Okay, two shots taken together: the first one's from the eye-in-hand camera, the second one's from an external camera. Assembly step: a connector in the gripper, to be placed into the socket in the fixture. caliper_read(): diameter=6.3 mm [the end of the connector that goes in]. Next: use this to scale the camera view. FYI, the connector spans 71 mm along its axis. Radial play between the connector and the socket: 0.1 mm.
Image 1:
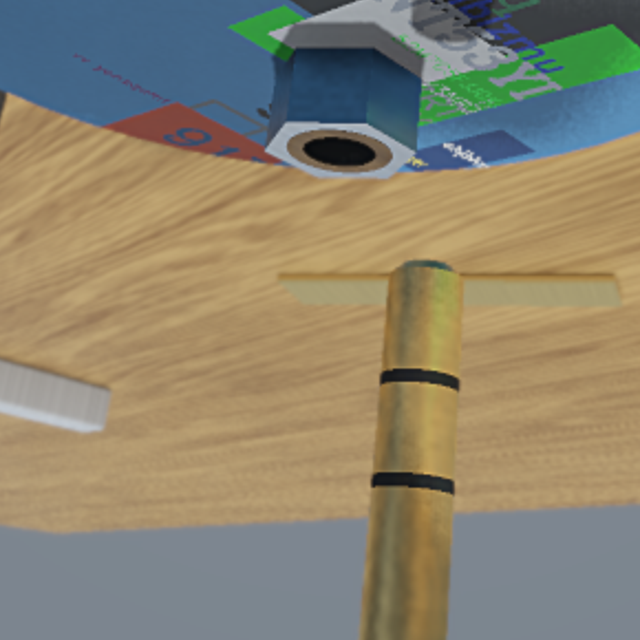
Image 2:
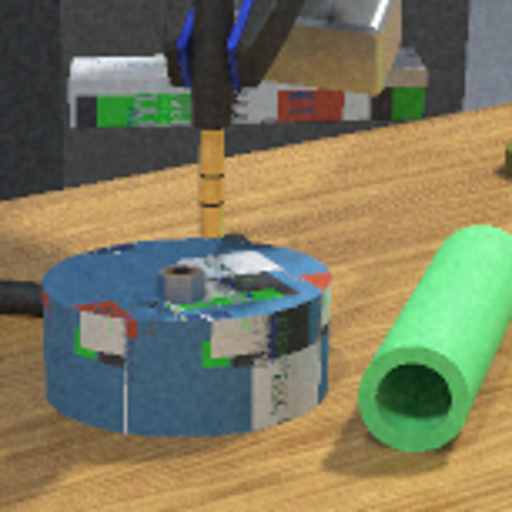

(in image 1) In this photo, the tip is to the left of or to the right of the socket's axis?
right

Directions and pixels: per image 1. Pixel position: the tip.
(427, 267)

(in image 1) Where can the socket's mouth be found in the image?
(339, 151)

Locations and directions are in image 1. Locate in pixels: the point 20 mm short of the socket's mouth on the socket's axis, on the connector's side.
(313, 383)

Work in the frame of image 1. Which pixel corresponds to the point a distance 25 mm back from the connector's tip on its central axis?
(404, 604)

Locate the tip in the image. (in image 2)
(211, 237)

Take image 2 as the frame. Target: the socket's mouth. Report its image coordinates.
(181, 271)

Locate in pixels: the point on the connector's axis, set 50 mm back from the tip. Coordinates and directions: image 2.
(212, 46)

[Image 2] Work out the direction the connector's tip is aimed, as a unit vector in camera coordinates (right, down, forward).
[0.04, 0.89, 0.46]

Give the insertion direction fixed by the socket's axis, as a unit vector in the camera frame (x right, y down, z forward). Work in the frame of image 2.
[0.04, 0.89, 0.46]

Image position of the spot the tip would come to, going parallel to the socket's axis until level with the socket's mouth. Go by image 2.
(211, 273)

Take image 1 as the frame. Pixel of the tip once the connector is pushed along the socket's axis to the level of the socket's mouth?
(434, 158)

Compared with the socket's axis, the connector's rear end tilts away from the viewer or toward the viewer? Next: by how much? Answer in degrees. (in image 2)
0 degrees
